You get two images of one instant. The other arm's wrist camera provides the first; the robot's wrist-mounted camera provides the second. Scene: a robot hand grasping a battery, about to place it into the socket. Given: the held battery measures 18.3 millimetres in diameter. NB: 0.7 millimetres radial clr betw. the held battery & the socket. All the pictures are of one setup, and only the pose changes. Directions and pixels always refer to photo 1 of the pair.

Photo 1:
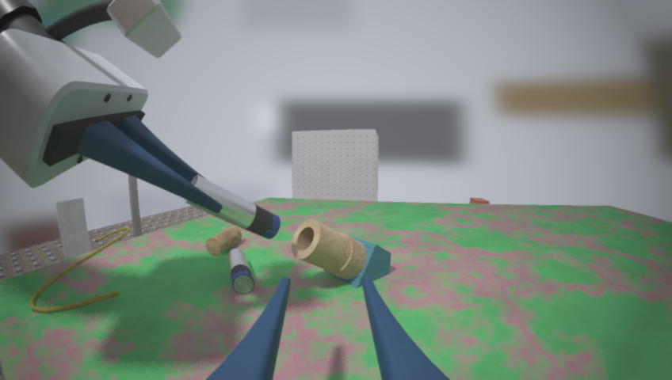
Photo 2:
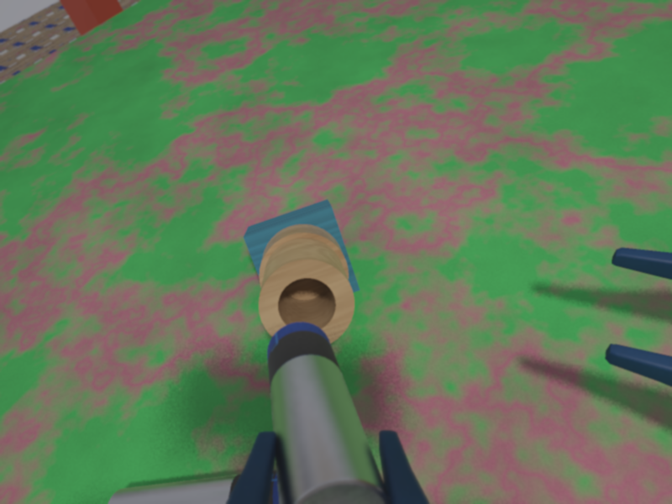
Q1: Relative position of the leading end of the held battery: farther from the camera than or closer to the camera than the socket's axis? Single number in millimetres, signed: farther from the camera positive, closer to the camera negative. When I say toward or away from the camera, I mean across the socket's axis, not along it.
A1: 4

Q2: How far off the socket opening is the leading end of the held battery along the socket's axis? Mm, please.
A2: 27 mm

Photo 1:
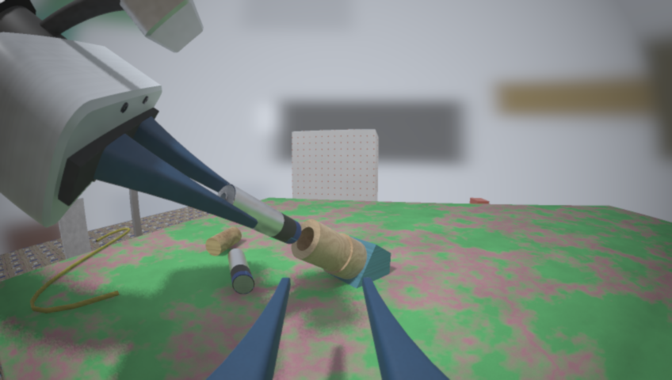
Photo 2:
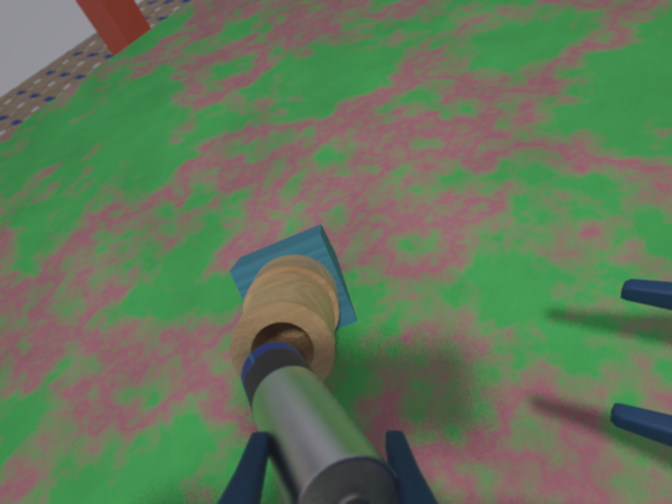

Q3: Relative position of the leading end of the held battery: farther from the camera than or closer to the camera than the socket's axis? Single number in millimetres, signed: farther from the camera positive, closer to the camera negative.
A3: 2

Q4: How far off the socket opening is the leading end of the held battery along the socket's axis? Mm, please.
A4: 12 mm

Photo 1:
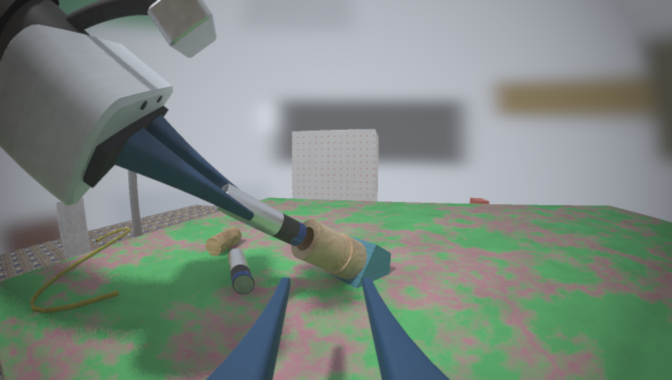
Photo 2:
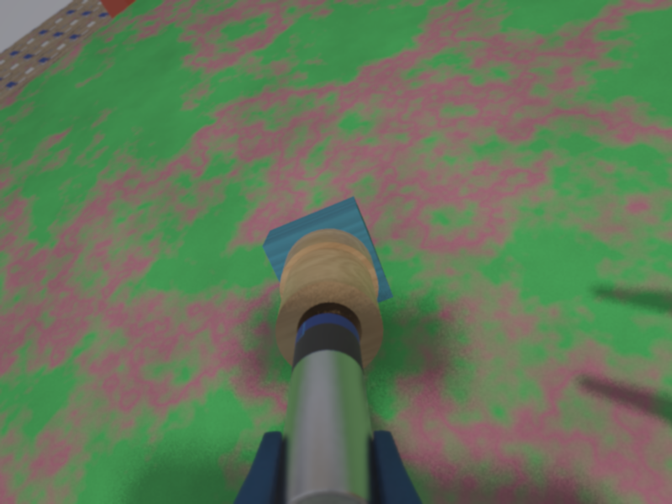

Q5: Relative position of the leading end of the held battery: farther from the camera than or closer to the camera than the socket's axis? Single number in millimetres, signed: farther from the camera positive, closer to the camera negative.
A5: 0

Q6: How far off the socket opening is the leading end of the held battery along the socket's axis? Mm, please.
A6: 7 mm

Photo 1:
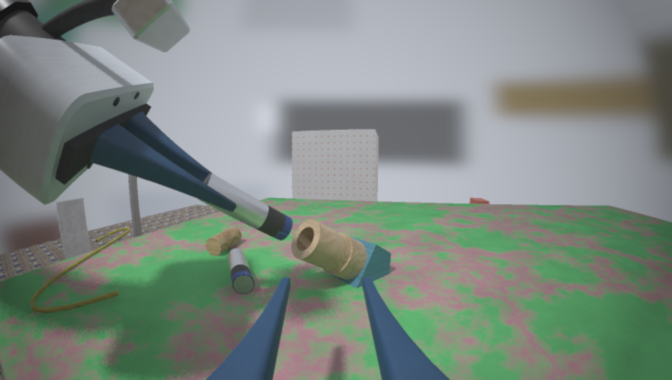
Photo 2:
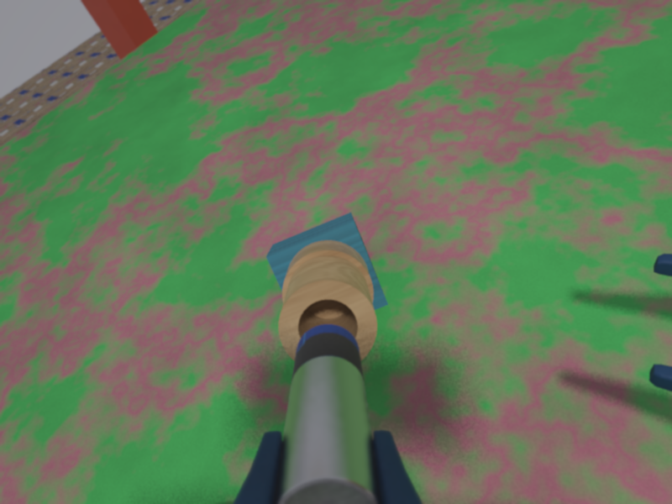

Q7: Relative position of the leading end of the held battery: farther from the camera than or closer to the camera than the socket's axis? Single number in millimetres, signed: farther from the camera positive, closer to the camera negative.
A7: 0

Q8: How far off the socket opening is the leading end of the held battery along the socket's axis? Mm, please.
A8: 20 mm

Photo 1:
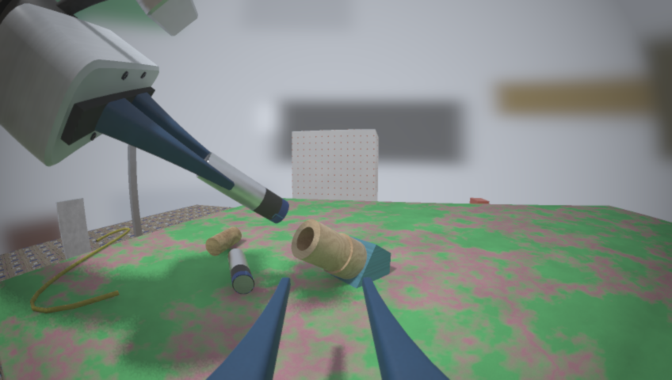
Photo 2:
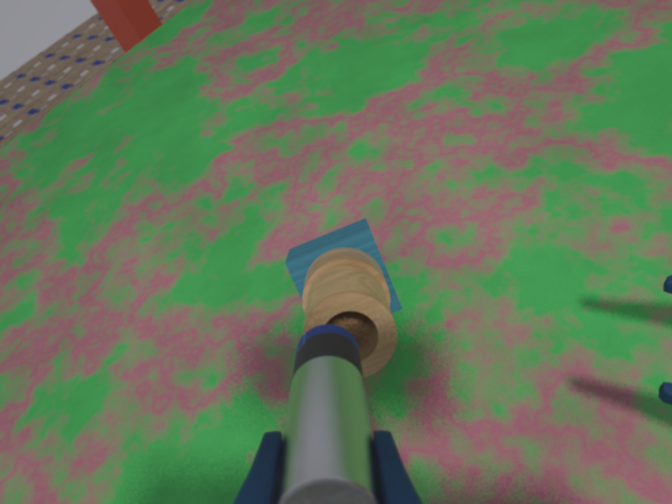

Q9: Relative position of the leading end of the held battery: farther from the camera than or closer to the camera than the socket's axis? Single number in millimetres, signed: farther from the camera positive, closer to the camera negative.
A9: 5

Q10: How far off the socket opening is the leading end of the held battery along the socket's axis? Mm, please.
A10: 26 mm
